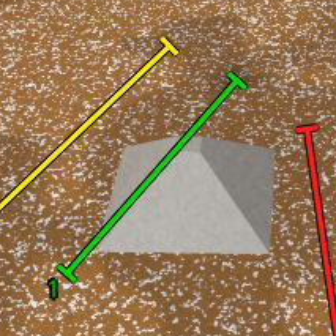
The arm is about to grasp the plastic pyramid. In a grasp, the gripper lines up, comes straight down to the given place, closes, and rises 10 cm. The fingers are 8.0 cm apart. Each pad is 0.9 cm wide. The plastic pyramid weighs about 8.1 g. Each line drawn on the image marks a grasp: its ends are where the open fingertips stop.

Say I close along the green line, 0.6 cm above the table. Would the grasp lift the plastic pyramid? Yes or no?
No
